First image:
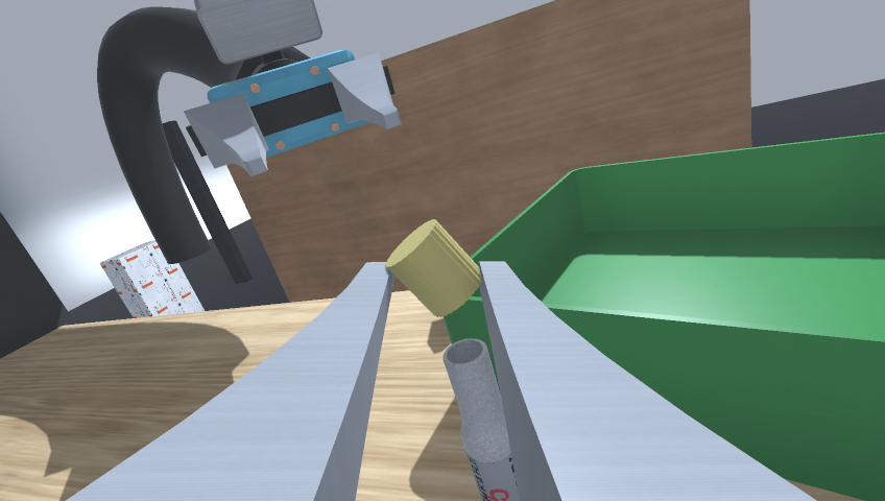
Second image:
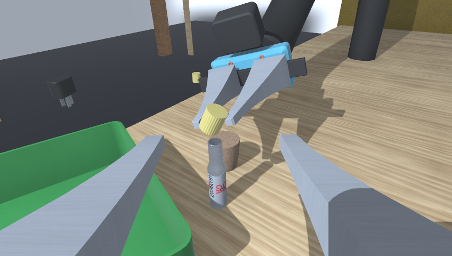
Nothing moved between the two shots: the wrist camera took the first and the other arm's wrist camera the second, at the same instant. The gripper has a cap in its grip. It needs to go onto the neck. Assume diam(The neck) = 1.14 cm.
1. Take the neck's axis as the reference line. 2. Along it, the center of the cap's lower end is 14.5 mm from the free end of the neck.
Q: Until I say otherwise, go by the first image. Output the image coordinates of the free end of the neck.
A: (464, 351)

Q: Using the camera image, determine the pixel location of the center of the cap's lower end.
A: (457, 292)

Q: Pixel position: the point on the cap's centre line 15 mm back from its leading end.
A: (416, 249)

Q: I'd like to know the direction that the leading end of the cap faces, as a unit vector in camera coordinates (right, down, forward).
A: [0.66, 0.71, 0.27]

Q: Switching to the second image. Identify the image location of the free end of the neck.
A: (214, 141)

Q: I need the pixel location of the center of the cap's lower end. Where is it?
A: (209, 127)

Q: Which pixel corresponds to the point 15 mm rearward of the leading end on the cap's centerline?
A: (216, 112)

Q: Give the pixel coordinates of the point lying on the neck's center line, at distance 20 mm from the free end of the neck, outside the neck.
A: (213, 119)

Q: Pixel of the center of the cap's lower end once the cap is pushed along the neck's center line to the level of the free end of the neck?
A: (210, 143)

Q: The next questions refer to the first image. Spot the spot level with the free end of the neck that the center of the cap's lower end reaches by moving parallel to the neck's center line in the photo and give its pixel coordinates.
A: (472, 341)

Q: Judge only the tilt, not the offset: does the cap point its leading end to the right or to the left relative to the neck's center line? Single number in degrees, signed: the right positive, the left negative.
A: +25

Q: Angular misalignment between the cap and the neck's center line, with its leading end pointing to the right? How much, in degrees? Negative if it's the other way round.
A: +25

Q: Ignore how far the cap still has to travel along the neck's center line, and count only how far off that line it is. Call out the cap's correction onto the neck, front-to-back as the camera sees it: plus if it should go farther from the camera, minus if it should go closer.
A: -4 mm

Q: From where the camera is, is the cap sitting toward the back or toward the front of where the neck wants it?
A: back

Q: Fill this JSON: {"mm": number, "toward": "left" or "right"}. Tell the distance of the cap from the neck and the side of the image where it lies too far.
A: {"mm": 3, "toward": "right"}
